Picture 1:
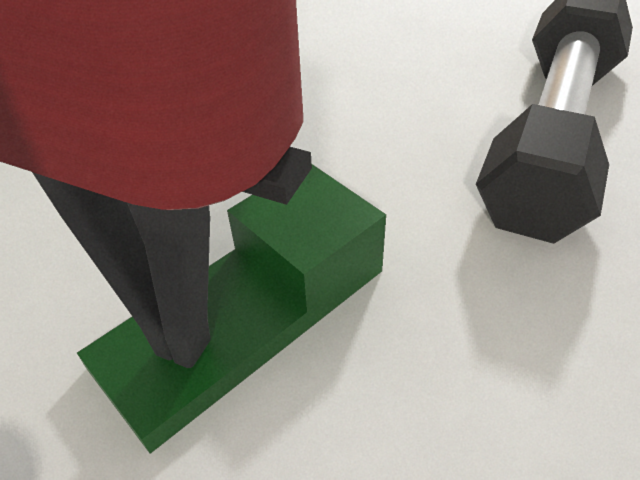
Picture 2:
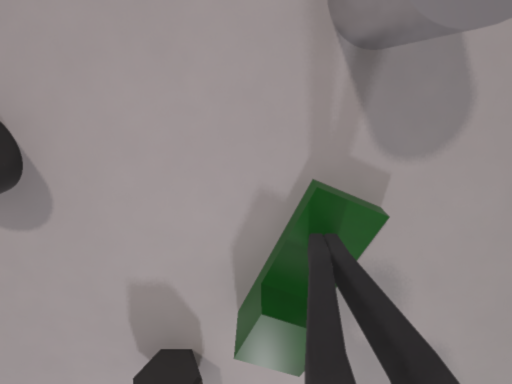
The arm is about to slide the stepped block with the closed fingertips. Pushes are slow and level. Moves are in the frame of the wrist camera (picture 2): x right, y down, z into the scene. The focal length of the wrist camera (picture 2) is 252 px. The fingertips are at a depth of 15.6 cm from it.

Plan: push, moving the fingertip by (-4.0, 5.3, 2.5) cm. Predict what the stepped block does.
It slides, and turns counterclockwise by about 25° (seen from above).

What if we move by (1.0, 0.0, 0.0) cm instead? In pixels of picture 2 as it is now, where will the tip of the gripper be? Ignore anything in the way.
(337, 244)

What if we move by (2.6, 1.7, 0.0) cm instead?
(364, 270)

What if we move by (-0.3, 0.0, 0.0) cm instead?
(316, 244)

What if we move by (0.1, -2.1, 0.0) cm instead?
(323, 210)
